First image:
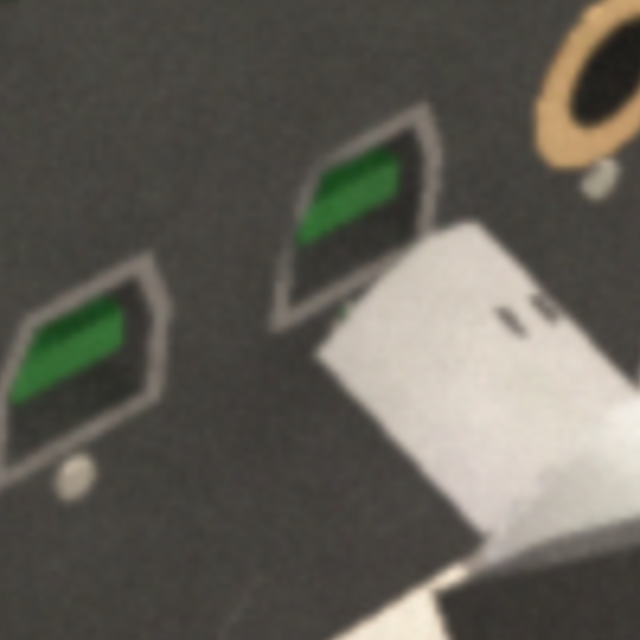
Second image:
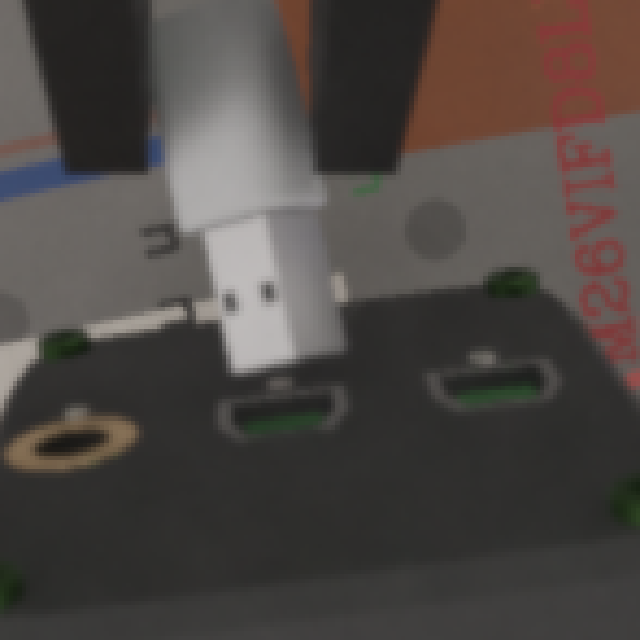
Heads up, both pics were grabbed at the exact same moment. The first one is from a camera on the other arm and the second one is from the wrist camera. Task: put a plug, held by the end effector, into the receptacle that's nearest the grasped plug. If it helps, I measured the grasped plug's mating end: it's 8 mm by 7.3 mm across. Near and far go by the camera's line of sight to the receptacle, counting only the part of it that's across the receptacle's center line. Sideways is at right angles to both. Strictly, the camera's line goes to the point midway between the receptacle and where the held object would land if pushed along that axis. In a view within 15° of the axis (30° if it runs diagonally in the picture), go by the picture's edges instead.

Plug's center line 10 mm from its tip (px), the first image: [544, 436]
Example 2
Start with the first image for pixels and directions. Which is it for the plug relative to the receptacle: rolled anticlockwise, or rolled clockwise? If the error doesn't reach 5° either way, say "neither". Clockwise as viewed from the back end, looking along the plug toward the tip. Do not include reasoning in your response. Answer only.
Clockwise
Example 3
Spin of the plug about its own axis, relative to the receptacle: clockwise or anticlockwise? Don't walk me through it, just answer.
Clockwise
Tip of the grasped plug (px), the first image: [398, 281]
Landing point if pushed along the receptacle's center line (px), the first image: [346, 241]
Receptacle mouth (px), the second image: [282, 413]
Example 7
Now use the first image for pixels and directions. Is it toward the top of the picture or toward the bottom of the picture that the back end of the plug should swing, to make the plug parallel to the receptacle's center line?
Up
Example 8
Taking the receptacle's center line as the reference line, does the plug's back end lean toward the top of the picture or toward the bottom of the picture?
Down
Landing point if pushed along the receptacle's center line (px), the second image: [291, 406]
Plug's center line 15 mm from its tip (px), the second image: [246, 184]
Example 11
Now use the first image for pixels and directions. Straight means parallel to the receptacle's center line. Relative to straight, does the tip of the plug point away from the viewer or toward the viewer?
toward
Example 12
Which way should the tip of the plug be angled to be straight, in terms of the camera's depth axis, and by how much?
Away from the camera, 17°
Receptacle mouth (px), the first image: [360, 211]
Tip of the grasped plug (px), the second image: [285, 364]
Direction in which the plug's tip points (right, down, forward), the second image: [0.21, 0.98, 0.07]
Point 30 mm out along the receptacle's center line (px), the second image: [229, 44]
